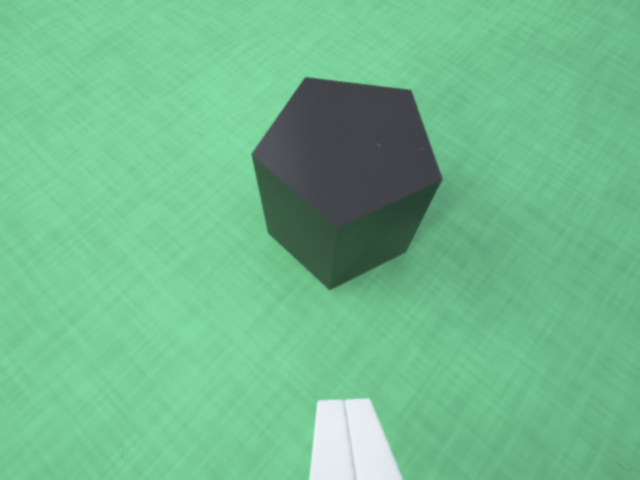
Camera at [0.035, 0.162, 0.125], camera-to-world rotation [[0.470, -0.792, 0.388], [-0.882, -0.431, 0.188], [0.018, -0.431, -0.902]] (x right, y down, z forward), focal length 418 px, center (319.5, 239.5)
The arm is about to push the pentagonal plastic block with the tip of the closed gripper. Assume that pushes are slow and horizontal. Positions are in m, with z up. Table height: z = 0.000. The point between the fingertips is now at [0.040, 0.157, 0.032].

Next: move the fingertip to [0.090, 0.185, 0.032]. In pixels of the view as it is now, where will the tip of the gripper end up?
[334, 187]

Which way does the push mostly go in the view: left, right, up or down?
up

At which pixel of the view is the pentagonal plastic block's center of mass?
[343, 188]

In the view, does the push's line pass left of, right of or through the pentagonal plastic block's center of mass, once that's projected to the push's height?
Left of it

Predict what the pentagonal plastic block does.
It slides, and turns clockwise by about 10° (seen from above).

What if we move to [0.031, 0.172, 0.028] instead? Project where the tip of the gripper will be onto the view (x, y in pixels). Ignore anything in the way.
[259, 431]

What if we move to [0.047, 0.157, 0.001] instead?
[347, 406]

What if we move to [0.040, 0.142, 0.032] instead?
[411, 465]

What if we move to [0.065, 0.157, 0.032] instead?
[393, 321]

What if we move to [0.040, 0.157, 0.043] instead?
[348, 425]
